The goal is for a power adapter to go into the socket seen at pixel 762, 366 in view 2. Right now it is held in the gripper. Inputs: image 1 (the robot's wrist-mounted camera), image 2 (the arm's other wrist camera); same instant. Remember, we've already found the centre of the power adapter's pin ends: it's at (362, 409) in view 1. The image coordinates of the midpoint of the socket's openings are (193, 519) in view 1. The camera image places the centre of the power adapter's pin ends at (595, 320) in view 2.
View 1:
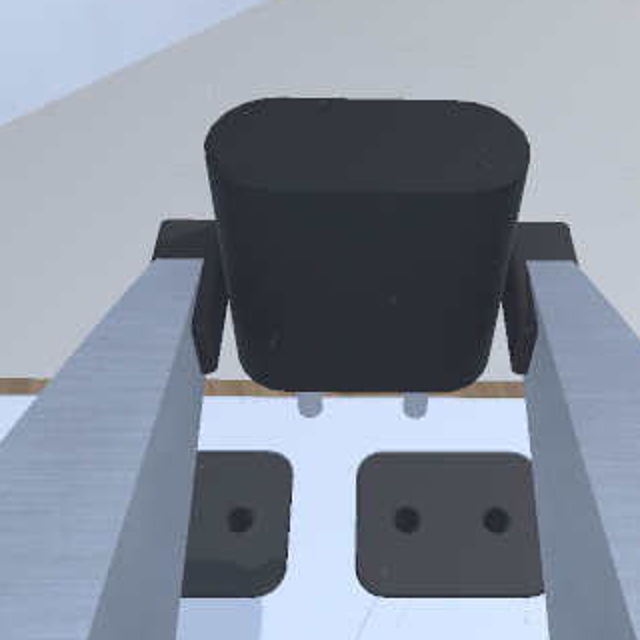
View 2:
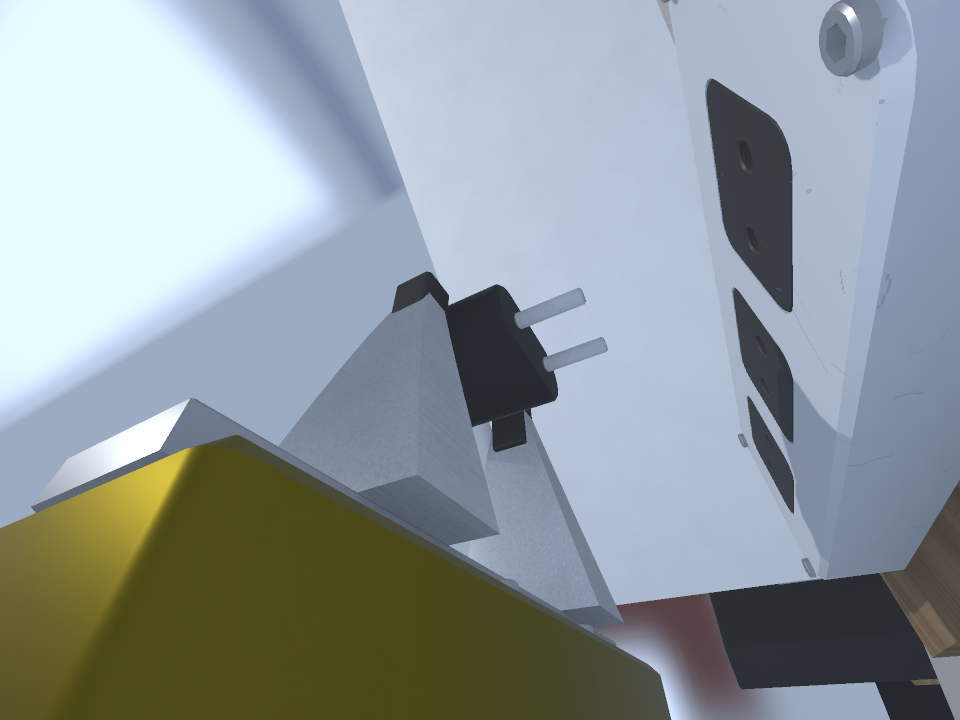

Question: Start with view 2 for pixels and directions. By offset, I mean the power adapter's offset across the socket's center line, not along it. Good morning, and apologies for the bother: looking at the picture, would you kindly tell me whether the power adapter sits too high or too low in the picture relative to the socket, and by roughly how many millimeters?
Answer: Too high, by 26 mm
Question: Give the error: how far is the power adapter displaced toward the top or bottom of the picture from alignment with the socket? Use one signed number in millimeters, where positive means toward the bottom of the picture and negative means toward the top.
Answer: -26 mm
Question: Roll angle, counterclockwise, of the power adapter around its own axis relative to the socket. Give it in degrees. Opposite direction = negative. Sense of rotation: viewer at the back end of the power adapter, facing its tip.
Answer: 0.0
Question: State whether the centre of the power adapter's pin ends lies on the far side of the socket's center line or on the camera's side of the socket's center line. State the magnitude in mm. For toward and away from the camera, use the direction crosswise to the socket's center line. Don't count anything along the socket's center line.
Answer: 25 mm to the camera's side
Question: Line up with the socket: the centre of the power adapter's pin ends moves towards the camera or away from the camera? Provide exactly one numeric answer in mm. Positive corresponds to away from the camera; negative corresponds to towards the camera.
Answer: +25
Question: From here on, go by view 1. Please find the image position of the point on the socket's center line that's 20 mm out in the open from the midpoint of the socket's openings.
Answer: (178, 471)
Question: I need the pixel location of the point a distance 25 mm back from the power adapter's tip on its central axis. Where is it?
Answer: (364, 322)
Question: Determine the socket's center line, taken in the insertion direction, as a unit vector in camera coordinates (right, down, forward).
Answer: [-0.02, 0.69, 0.72]
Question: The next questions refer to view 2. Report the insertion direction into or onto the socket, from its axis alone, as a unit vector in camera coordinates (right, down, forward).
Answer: [0.87, -0.34, -0.35]
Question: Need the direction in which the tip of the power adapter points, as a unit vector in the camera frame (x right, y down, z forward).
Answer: [0.88, -0.33, -0.35]
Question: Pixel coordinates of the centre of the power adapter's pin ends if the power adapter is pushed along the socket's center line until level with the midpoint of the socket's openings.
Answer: (746, 263)
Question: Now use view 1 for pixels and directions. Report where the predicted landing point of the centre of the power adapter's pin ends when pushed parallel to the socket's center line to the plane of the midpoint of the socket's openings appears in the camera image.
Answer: (361, 501)
